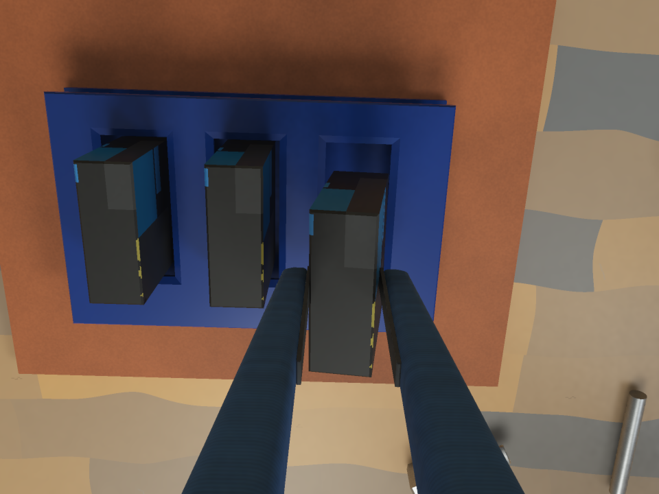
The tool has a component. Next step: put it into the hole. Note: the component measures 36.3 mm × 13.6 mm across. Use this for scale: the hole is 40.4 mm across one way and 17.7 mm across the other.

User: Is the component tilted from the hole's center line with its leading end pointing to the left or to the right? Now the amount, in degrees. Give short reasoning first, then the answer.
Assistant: Leading end at (358, 240)
30 mm back along its center line: (344, 287)
If it were straight, that would be at (365, 287)
The difference has a component of 21.0 px to the left
At about 4.75 px/mm, that's 21.0 / 4.75 = 4.4 mm
Its back end leans asin(4.4 / 30) = 8° that way, so its leading end points to the right
So: 8° right
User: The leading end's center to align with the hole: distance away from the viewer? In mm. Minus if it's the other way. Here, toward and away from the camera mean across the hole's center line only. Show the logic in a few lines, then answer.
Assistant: Leading end at (358, 240), hole at (355, 216)
Gap along the axis ≈ 13.2 mm
Pushed straight in, it lands at (356, 225)
Its miss has a component of 8.6 px away from the viewer
Scale that way ≈ 3.42 px/mm
Offset = 8.6 / 3.42 = 2.5 mm
So: -2.5
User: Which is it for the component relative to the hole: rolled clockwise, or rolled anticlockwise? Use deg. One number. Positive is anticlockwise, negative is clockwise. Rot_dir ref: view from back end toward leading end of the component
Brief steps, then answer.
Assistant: Across its leading end, its midline runs from (334, 239) to (383, 242)
Matched to the hole, that would run from (334, 238) to (383, 242)
So it's rolled about 1° anticlockwise
So: 1
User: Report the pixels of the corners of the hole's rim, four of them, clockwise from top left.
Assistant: (326, 143), (392, 145), (382, 284), (321, 282)
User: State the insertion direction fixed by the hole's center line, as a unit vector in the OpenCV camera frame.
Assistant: [0.00, -0.34, 0.94]
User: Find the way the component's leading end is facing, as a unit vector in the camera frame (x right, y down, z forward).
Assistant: [0.15, -0.34, 0.93]
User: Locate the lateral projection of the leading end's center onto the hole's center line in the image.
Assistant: (357, 231)
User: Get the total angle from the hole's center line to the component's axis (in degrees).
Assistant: 9
